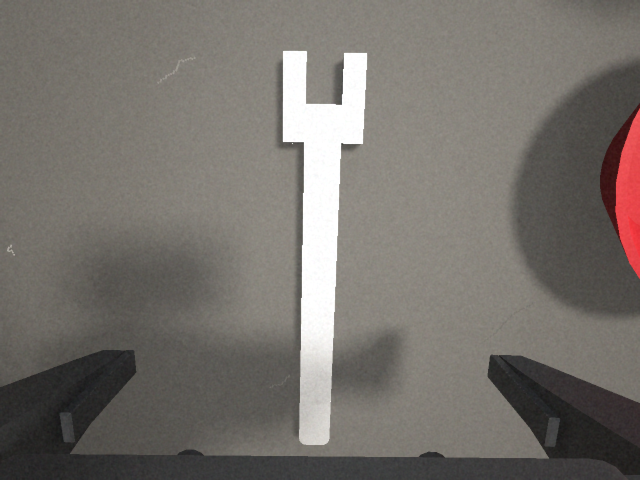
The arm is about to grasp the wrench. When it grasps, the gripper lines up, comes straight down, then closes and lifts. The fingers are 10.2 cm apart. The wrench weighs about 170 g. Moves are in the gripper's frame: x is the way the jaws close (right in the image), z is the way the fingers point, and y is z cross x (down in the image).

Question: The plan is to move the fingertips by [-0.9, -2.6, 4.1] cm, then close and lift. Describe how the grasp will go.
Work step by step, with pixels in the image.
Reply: Open fingertips: [162, 243] and [422, 248]
Their height above the table: 1.3 cm
Way in: clear.
Between the pads: nothing. They close 0.5 cm short of it.
Answer: The fingers miss it, and close on air.

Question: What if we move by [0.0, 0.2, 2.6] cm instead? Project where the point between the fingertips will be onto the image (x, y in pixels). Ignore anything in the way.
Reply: [313, 327]
